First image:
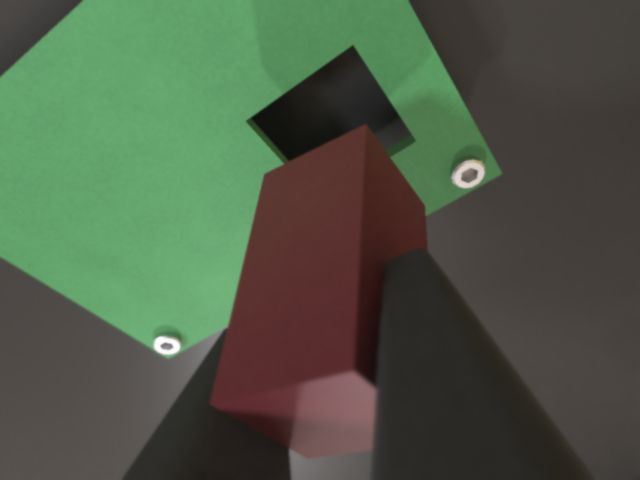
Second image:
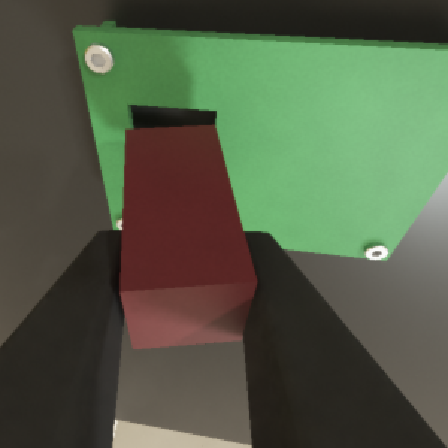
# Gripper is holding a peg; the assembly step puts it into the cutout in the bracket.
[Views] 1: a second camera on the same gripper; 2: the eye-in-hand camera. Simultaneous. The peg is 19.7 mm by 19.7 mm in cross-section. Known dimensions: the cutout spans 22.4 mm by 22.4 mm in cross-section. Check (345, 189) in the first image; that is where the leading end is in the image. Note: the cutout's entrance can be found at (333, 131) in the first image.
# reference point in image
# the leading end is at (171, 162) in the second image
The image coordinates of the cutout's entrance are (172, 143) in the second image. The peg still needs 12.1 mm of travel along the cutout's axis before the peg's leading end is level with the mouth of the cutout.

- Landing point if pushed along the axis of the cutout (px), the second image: (178, 132)
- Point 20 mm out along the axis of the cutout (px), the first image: (348, 197)
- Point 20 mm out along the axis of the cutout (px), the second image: (158, 196)
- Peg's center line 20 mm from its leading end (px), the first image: (337, 286)
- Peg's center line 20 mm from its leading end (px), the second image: (178, 225)
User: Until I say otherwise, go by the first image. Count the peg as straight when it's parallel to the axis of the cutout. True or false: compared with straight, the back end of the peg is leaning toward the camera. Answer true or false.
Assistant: false
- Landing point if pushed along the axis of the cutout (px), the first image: (337, 151)
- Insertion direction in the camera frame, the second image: [0.15, -0.70, 0.69]
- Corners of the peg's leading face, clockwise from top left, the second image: (125, 129), (215, 124), (210, 189), (133, 194)
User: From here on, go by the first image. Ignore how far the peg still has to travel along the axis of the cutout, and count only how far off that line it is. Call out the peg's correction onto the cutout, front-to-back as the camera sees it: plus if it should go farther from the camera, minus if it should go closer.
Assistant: -4.3 mm
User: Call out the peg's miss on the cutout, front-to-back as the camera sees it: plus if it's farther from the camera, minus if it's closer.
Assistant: +4.3 mm
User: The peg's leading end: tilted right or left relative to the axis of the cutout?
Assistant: Right
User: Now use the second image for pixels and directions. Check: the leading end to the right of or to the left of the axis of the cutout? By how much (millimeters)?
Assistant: Right, 0.9 mm
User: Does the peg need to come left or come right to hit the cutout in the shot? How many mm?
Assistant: Left, 0.9 mm
